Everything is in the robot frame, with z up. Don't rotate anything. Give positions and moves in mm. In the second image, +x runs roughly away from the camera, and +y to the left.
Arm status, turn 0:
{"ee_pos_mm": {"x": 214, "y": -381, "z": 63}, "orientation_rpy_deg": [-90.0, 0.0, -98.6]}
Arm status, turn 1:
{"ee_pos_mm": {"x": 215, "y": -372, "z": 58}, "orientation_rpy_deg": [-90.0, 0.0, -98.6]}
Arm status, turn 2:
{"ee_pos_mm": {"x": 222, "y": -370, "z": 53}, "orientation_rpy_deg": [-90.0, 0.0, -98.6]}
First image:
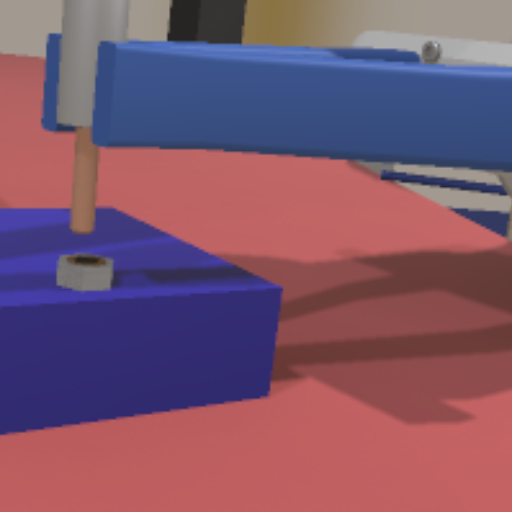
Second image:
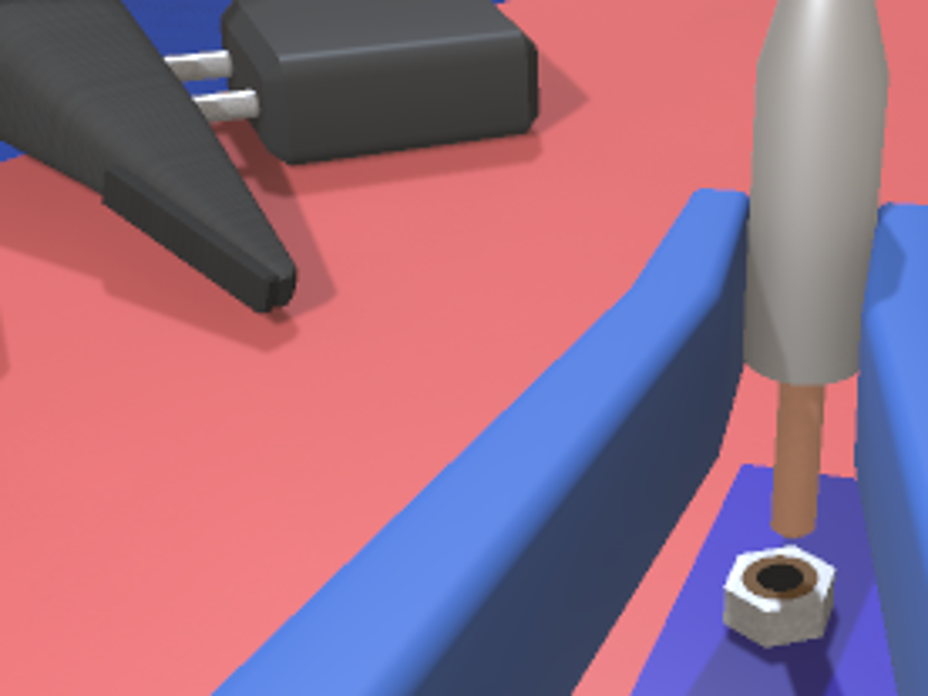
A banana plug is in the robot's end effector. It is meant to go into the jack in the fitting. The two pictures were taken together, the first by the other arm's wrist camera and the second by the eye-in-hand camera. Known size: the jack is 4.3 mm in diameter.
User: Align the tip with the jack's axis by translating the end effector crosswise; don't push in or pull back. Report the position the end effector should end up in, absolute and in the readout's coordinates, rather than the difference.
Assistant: {"x": 221, "y": -369, "z": 53}
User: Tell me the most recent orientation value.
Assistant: [-90.0, 0.0, -98.6]
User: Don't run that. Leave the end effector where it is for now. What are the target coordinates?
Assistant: {"x": 222, "y": -370, "z": 53}
